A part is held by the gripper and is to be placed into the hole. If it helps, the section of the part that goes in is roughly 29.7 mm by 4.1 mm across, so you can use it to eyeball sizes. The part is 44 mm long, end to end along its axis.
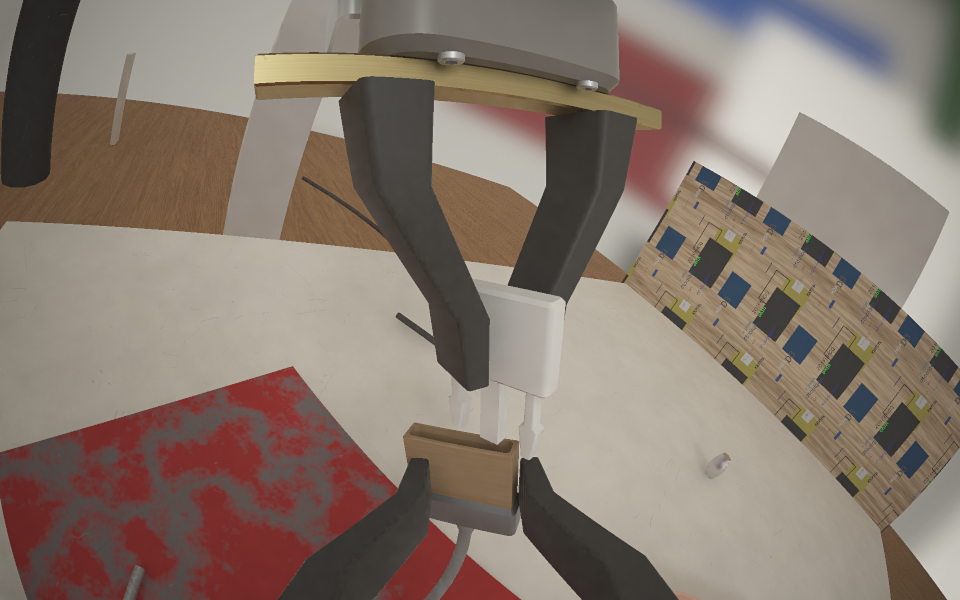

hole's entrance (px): [459, 438]
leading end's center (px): [492, 438]
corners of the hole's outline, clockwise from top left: [415, 424], [514, 441], [509, 453], [408, 434]
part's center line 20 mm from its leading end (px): [494, 377]
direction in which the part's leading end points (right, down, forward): [-0.01, 0.95, 0.31]
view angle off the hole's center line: 52°
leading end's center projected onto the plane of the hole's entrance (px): [492, 444]
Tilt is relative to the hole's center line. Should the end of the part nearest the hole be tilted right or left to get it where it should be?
right
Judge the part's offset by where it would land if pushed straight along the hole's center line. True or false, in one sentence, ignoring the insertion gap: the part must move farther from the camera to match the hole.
True, it must move farther from the camera.
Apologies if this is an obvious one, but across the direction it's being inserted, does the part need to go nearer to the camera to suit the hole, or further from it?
further
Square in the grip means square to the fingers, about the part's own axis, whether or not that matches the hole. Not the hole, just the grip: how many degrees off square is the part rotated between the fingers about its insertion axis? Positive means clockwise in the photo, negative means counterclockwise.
-23°
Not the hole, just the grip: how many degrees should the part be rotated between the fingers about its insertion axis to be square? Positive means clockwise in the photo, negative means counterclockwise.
23°
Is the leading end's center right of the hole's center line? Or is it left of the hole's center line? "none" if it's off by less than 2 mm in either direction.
right
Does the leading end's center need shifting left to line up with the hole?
yes
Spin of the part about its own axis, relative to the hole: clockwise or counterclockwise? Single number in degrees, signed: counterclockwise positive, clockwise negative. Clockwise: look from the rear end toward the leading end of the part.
-20
